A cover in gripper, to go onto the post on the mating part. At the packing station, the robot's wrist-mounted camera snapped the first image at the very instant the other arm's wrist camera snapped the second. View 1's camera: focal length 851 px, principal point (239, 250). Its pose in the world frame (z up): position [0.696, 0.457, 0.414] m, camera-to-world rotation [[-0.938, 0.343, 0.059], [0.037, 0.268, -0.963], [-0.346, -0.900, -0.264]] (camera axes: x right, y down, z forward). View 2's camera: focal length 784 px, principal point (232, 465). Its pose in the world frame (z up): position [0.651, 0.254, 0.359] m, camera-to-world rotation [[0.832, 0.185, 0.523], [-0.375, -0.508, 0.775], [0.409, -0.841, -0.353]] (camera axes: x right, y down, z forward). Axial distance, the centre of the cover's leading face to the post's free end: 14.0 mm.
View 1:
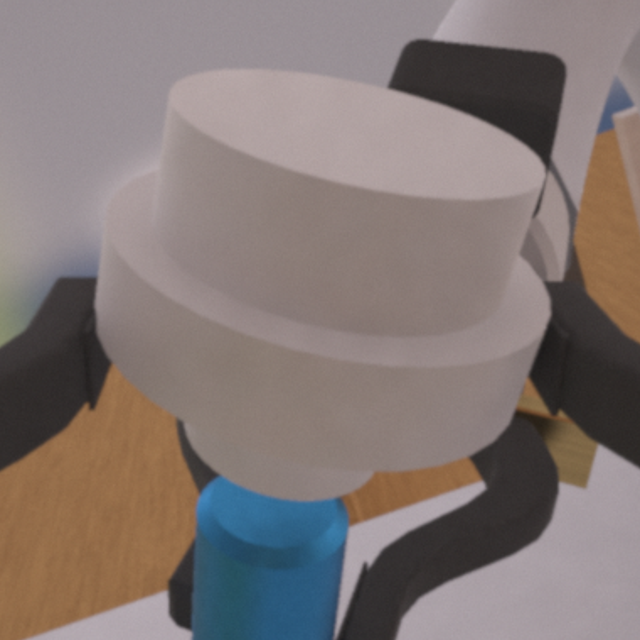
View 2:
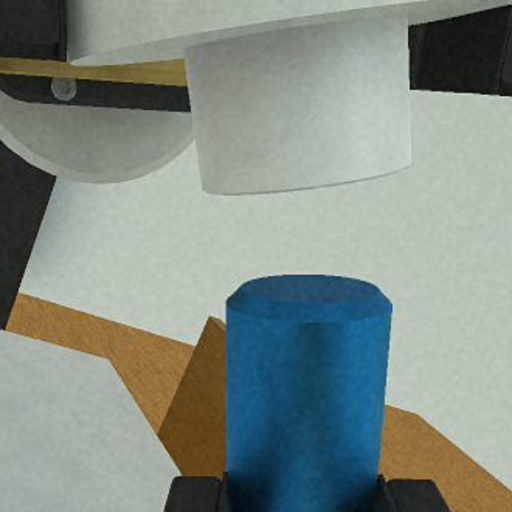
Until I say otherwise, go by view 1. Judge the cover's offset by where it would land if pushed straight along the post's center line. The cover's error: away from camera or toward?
Toward the camera.
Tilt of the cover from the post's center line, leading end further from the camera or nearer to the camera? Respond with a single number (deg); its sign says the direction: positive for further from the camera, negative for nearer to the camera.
1
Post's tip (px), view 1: (273, 501)
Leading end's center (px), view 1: (281, 433)
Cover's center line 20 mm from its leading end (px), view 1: (311, 307)
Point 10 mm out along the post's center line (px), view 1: (278, 445)
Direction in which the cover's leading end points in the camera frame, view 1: [-0.17, 0.89, 0.42]
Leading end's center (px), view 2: (304, 177)
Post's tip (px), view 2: (309, 287)
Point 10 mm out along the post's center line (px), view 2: (312, 210)
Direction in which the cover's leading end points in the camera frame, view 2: [0.12, 0.90, 0.43]
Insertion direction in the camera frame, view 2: [0.00, 0.91, 0.41]
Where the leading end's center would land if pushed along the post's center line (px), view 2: (300, 284)
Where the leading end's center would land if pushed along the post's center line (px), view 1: (274, 513)
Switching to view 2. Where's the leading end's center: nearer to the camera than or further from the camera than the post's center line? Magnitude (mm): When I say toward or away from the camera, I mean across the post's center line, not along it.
2 mm further
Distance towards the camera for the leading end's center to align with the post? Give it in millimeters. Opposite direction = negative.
2
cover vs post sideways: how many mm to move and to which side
1 mm, right
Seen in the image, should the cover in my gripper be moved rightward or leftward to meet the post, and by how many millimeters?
Rightward, 1 mm
